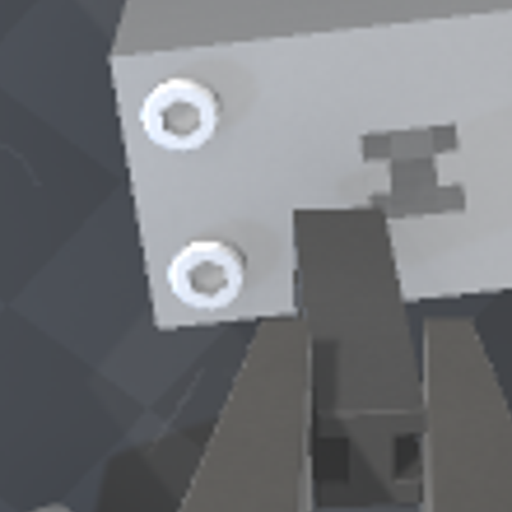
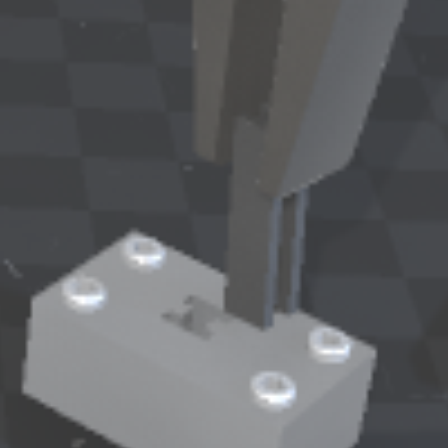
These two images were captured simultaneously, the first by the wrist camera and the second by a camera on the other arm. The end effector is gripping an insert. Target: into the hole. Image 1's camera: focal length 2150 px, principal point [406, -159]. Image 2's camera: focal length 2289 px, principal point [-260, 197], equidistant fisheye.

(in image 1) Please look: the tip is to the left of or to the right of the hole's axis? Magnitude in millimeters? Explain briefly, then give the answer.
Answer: Tip at [338, 249], hole at [413, 172]
Gap along the axis ≈ 1.8 mm
Pushed straight in, it lands at [338, 239]
Its miss has a component of 74.8 px left
Scale that way ≈ 11.45 px/mm
Offset = 74.8 / 11.45 = 6.5 mm
So: 6.5 mm left
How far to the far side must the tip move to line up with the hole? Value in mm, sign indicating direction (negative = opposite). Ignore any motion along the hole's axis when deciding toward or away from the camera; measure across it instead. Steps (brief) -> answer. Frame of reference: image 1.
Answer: Image 1: tip at [338, 249], hole at [413, 172]
Image 2: tip at [260, 312], hole at [198, 317]
Let g be the gap along the axis, d the offset away from image 1's camera, and s the offset to the right in image 1
s ≈ -6.5 mm
In image 1 it looks 6.3 mm out along the axis: 0.44 g + 0.9 d + 0.03 s = 6.3
In image 2 it looks 2.1 mm out along the axis: 0.82 g + 0.45 d + 0.34 s = 2.1
Solving: g = 1.8 mm, d = 6.4 mm
So: -6.4
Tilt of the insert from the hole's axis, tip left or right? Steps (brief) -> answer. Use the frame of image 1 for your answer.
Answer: Tip at [338, 249]
30 mm back along its center line: [367, 438]
If it were straight, that would be at [331, 445]
The difference has a component of 36.1 px right
At about 13.58 px/mm, that's 36.1 / 13.58 = 2.7 mm
Its back end leans asin(2.7 / 30) = 5° that way, so its tip points left
So: left
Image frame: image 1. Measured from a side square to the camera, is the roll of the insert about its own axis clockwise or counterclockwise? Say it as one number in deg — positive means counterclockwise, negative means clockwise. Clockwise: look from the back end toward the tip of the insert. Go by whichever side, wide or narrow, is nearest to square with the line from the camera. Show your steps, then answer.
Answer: Across its tip, its midline runs from [292, 250] to [383, 247]
Square to the camera, that would run from [293, 256] to [382, 241]
So it's rolled about 8° clockwise
So: -8
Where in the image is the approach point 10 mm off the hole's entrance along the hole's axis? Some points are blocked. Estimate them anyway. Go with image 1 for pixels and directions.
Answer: [415, 227]
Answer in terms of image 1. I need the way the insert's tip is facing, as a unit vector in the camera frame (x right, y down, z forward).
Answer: [-0.10, -0.28, 0.95]
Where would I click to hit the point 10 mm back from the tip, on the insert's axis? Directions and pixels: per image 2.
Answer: [264, 254]
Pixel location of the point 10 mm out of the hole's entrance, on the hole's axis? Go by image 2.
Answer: [207, 262]
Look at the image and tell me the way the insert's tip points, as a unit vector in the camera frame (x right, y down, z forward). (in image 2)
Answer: [0.05, 0.87, 0.49]
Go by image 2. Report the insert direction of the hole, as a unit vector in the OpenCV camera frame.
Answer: [-0.01, 0.84, 0.54]
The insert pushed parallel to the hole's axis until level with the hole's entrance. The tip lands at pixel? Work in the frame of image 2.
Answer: [258, 321]
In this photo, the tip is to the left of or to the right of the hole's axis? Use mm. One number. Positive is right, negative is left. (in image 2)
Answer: 9.1
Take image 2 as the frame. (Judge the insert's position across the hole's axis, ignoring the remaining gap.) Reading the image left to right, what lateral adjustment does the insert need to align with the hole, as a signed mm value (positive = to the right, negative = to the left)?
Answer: -9.1 mm
